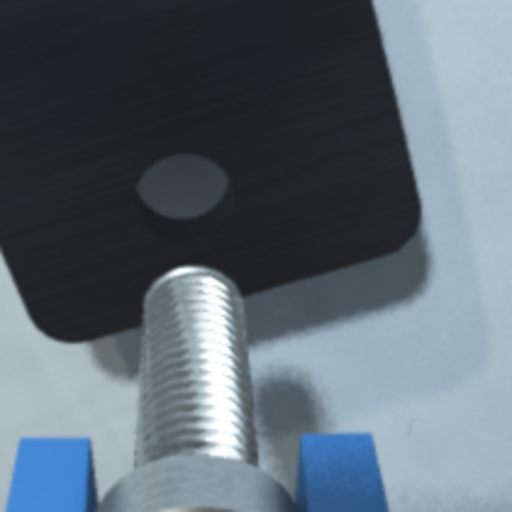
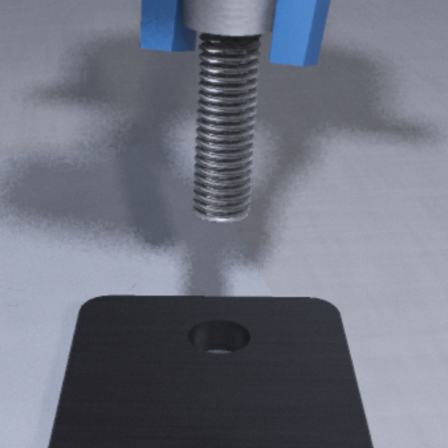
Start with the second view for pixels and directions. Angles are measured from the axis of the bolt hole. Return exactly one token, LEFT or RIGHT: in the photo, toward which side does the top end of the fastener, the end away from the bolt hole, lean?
RIGHT
